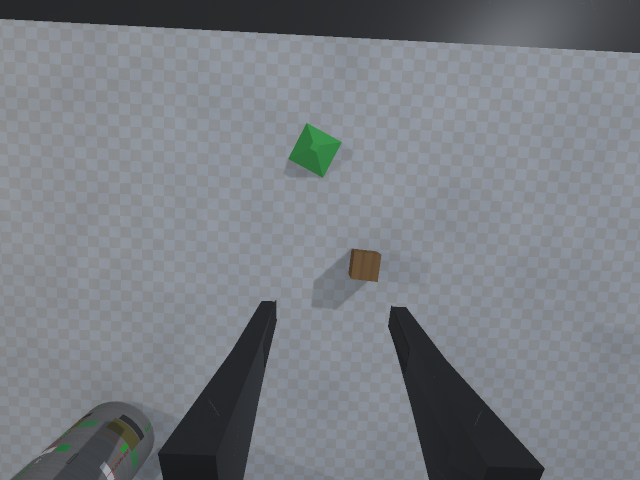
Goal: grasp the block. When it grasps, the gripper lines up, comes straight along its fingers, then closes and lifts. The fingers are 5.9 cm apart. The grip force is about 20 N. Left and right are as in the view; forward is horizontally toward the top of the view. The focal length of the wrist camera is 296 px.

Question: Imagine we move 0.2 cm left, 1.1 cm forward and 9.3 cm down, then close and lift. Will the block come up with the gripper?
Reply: No

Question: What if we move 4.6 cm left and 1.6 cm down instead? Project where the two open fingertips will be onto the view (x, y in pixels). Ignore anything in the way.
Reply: (200, 301) and (302, 306)

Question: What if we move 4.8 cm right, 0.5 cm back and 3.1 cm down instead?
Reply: (360, 303) and (454, 307)

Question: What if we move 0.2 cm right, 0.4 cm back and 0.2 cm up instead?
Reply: (279, 319) and (393, 324)

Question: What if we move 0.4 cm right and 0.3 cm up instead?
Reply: (282, 313) and (397, 318)
